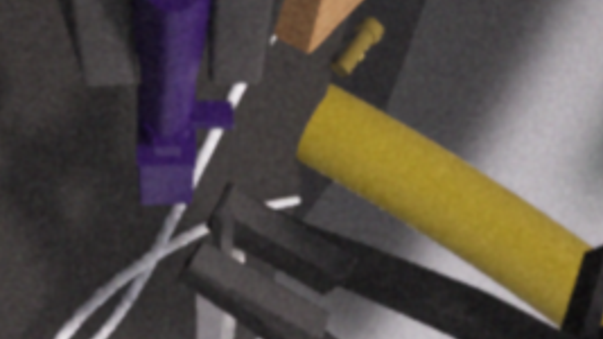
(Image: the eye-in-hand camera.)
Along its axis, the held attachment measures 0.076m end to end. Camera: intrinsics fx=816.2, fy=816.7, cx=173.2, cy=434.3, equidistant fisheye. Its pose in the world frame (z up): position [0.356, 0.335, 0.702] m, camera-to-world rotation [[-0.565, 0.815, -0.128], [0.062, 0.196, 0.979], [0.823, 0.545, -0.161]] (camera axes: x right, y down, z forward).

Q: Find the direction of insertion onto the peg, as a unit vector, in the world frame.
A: [0.00, 1.00, -0.04]
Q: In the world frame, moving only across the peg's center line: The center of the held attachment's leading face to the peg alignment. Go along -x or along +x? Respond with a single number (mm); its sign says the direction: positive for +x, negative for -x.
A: -1.7
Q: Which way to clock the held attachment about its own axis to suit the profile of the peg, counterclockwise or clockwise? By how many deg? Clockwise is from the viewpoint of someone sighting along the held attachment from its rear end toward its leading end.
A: clockwise, 24°
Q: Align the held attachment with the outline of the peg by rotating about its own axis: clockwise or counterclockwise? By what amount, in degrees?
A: clockwise, 24°
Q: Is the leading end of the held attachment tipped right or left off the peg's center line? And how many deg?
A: left, 3°
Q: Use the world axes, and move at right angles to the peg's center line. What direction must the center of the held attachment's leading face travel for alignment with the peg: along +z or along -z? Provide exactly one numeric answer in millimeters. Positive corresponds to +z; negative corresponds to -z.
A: 12.9
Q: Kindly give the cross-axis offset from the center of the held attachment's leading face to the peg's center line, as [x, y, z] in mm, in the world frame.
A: [-1.7, 0.5, 12.9]
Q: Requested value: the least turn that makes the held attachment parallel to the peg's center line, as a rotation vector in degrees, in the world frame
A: [8, 0, -6]
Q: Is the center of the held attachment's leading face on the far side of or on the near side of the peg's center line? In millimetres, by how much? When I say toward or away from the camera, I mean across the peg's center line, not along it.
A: far side, 5.9 mm
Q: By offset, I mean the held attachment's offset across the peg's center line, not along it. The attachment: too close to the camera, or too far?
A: Too far
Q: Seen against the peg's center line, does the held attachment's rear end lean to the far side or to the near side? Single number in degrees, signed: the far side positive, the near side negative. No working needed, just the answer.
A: -9
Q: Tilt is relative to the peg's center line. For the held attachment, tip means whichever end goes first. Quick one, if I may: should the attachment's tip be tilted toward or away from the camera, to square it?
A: Toward
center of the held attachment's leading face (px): (165, 167)
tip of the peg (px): (225, 197)
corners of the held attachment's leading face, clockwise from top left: (139, 130), (190, 130), (191, 205), (139, 205)
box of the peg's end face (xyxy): [216, 182, 234, 212]
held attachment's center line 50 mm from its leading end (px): (169, 48)
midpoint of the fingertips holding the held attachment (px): (171, 46)
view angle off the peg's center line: 27°
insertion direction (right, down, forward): [0.03, 0.18, 0.98]
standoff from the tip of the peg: 1.6 mm
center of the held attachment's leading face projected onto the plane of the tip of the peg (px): (165, 171)
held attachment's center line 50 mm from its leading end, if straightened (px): (150, 0)
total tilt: 10°
